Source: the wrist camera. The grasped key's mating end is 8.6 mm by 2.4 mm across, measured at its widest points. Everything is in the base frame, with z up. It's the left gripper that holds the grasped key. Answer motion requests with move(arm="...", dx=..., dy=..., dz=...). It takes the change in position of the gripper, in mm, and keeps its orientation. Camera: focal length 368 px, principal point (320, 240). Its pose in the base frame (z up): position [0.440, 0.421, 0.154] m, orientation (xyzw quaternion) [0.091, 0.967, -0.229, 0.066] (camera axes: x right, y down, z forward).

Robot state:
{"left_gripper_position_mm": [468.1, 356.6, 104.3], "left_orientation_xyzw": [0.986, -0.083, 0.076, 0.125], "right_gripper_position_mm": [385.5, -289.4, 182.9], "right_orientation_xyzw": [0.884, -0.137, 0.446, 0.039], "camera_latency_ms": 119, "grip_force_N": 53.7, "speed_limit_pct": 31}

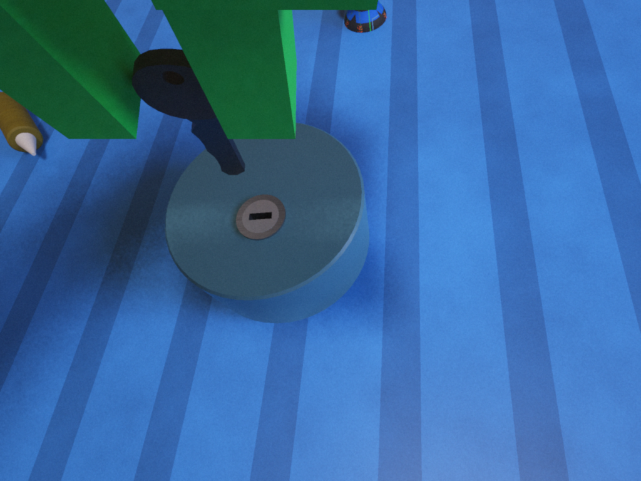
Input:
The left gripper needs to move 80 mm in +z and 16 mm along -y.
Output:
move(arm="left", dx=0.0, dy=-16.0, dz=80.0)

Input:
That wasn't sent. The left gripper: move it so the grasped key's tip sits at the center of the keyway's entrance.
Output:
move(arm="left", dx=0.1, dy=0.7, dz=-27.7)
